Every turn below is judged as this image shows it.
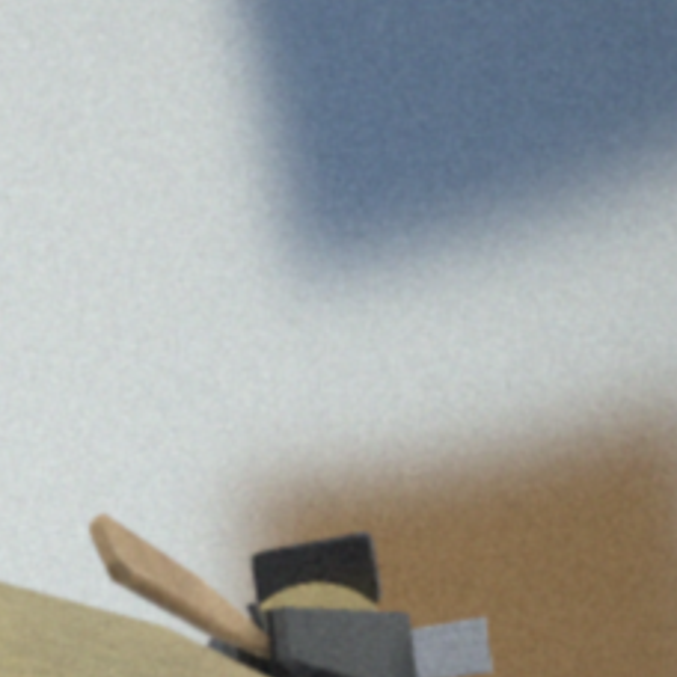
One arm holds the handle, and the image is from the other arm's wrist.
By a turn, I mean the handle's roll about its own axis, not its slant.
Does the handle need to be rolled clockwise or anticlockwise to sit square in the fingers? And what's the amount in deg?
20° clockwise
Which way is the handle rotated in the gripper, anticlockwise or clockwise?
Anticlockwise
